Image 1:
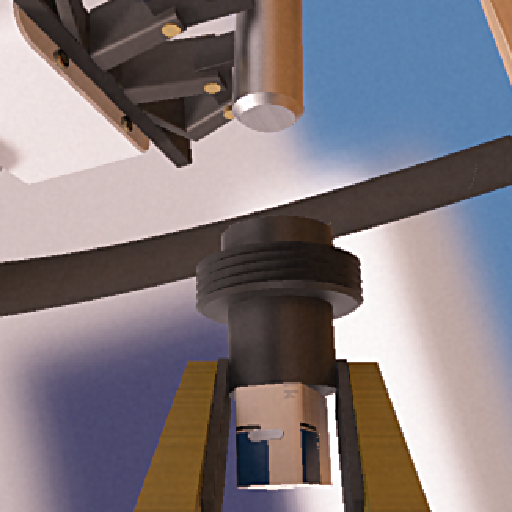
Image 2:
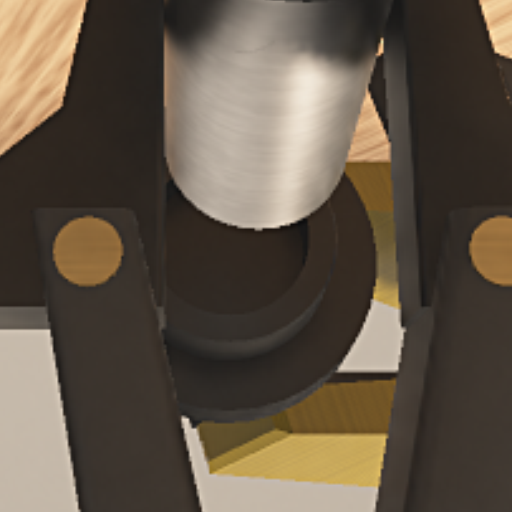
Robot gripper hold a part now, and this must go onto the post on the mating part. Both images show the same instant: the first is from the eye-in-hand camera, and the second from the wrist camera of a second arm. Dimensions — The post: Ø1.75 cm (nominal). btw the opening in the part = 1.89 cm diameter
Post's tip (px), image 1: (267, 118)
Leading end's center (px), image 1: (277, 235)
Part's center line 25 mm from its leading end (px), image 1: (281, 343)
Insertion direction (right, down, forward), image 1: [0.00, -0.92, 0.38]
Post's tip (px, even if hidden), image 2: (254, 149)
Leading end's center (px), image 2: (228, 233)
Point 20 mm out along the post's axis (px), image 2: (244, 220)
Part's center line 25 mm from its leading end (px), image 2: (218, 291)
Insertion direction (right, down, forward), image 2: [-0.01, -0.47, -0.88]
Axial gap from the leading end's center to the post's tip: 30.2 mm
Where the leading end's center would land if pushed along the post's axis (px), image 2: (239, 129)
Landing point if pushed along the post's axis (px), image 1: (277, 120)
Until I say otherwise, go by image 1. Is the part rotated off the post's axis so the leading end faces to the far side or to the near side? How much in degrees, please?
0 degrees
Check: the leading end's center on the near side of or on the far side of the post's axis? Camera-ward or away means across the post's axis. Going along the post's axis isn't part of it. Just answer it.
Far side
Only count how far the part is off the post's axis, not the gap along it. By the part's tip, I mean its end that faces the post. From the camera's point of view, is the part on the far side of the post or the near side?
The far side
